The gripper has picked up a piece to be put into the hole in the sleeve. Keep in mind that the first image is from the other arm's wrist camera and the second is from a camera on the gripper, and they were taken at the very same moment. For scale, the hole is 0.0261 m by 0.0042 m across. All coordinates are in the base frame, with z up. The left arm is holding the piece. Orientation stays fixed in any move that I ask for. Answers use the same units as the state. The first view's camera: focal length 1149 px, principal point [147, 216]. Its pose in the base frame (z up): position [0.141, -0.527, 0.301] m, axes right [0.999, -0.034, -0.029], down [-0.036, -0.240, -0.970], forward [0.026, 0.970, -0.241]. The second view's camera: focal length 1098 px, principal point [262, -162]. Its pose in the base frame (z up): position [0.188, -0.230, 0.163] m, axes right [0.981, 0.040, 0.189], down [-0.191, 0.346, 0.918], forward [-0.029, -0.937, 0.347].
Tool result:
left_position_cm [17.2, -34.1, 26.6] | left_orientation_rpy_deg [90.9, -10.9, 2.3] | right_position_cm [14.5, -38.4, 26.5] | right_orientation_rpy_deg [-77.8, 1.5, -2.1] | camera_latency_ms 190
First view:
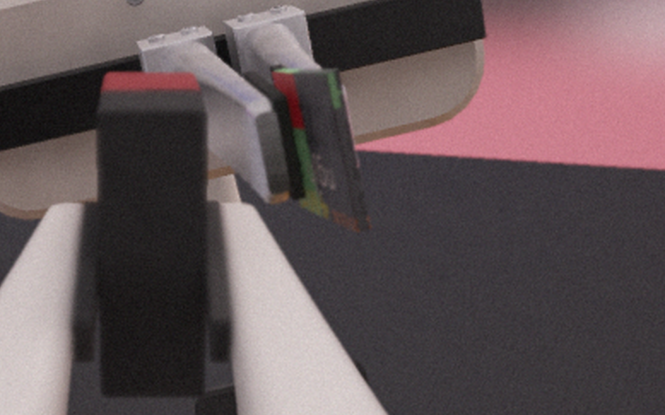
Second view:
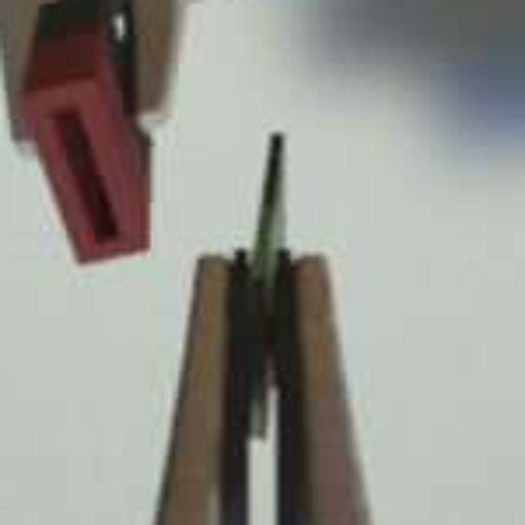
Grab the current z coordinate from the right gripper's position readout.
26.5 cm
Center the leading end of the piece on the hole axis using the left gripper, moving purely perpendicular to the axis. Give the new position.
[14.3, -34.0, 26.3]
